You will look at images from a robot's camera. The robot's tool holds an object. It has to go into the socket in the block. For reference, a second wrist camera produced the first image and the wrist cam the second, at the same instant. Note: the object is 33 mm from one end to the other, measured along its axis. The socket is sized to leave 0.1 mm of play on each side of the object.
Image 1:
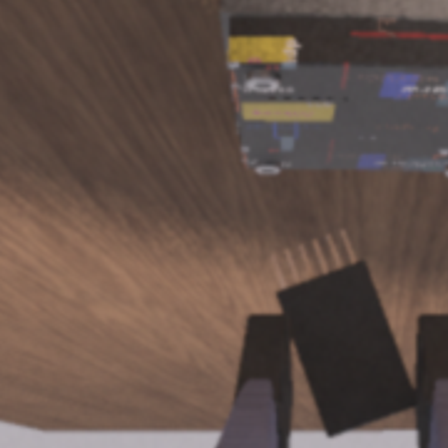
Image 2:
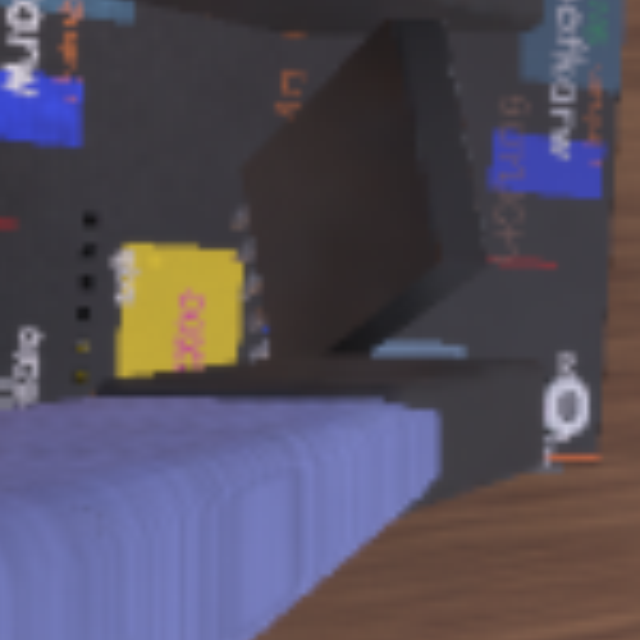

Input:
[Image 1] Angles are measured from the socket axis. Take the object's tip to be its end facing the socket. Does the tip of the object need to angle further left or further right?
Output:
Further right
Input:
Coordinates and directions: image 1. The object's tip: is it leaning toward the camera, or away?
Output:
away
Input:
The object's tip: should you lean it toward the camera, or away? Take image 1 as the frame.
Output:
toward
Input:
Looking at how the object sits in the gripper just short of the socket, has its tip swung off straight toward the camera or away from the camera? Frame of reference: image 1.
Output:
Its tip has swung 6° away from the camera.
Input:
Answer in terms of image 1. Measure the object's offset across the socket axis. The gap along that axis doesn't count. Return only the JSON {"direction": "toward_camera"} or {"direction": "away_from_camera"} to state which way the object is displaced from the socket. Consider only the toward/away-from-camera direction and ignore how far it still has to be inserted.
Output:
{"direction": "away_from_camera"}
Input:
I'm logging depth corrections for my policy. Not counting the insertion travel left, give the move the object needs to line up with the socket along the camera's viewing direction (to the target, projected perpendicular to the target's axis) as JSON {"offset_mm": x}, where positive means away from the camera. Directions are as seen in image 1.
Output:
{"offset_mm": -1.0}
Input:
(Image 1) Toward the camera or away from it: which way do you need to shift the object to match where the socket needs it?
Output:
Toward
